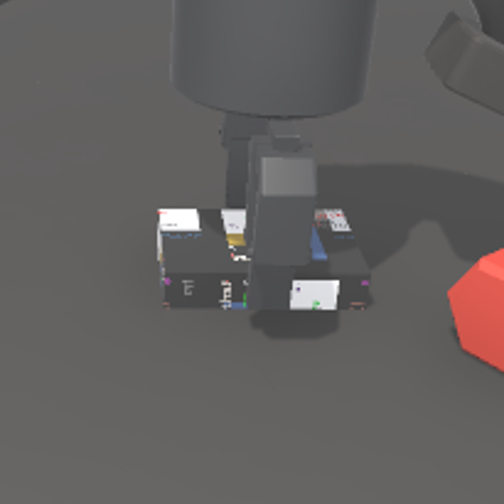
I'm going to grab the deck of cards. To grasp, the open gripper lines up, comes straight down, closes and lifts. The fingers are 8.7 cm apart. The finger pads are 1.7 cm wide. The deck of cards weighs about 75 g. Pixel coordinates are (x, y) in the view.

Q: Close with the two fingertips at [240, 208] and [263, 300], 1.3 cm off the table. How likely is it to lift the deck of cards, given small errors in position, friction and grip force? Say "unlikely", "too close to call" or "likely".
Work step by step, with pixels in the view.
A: Way in: clear.
The fingers overlap it by 0.4 cm from their tips.
Width at the pads: 6.1 cm
Once gripped, the pads press on it head-on.
Weight: about 75 g
Center of mass: [257, 256], 0.4 cm horizontally from the middle of where it's gripped
The pads can hold that.
Answer: likely
